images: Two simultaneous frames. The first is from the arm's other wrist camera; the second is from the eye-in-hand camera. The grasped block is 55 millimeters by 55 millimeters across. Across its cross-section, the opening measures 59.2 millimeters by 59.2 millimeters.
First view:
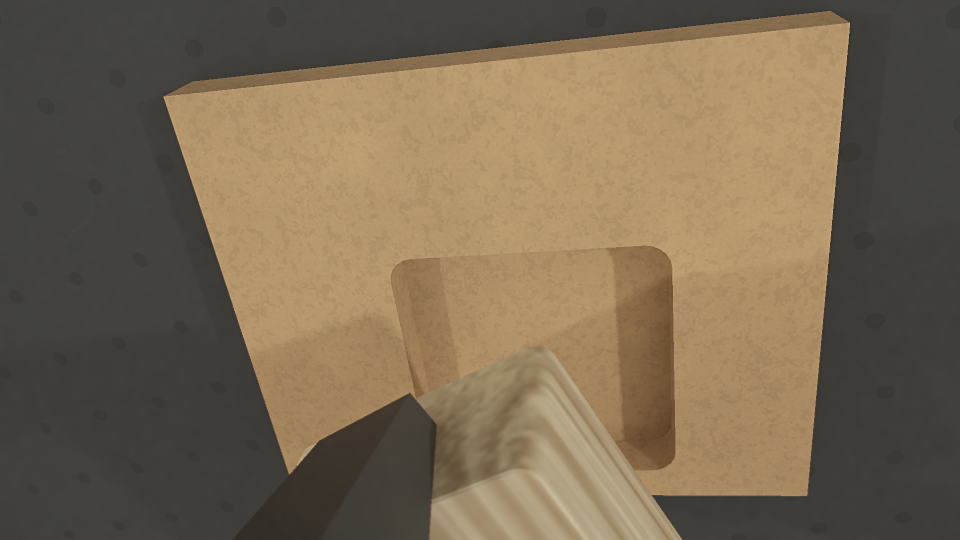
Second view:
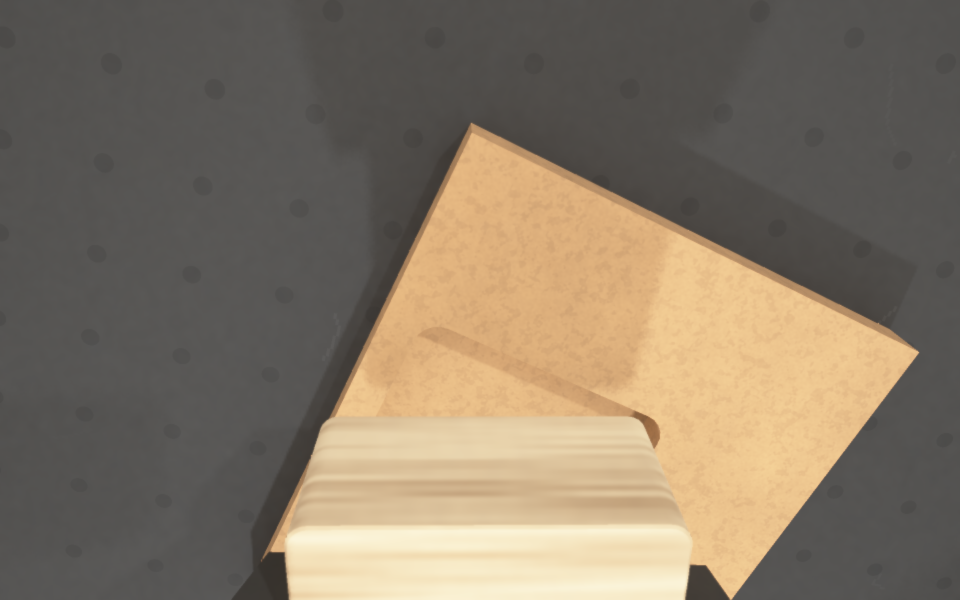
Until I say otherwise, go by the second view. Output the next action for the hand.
Roll the grasped block 25° clockwise, as seen from its rear end. Move the grasped block 2 mm right and 9 mm to the far side. Then slide it straight in.
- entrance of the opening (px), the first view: (537, 370)
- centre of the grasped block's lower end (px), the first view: (493, 503)
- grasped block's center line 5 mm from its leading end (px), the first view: (490, 523)
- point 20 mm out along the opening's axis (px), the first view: (530, 429)
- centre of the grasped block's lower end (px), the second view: (481, 548)
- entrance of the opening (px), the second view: (489, 480)
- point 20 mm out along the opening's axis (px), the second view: (493, 538)
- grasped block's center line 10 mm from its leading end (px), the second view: (483, 587)
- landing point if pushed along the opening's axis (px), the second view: (477, 447)
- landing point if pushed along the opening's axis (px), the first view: (512, 393)
